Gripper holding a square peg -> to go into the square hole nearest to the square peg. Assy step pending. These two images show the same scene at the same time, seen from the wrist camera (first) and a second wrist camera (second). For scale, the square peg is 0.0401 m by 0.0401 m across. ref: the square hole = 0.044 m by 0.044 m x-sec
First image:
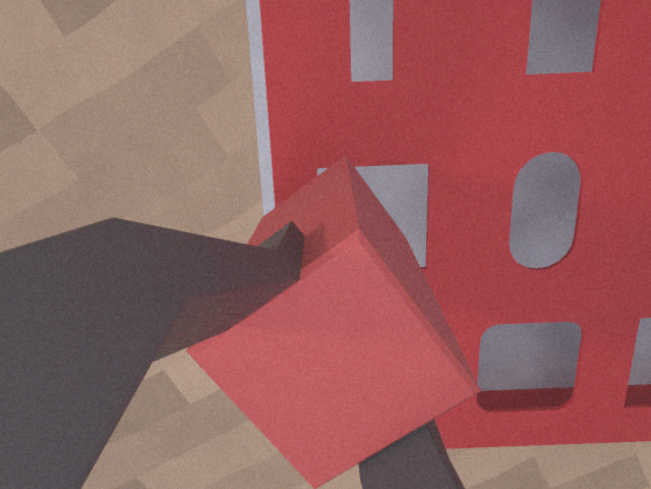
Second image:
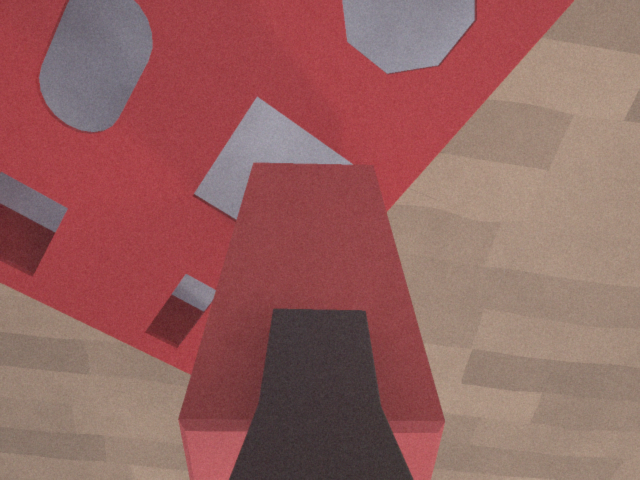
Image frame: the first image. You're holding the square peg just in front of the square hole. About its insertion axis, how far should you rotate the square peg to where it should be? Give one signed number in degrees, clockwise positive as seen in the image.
+35°
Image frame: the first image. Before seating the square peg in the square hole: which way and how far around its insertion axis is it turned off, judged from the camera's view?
counterclockwise 35°
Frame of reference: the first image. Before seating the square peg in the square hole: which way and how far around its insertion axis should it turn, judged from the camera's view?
clockwise 35°
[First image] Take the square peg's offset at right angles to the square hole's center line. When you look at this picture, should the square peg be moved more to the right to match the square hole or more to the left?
right
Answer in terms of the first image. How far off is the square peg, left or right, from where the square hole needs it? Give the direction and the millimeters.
15.8 mm left
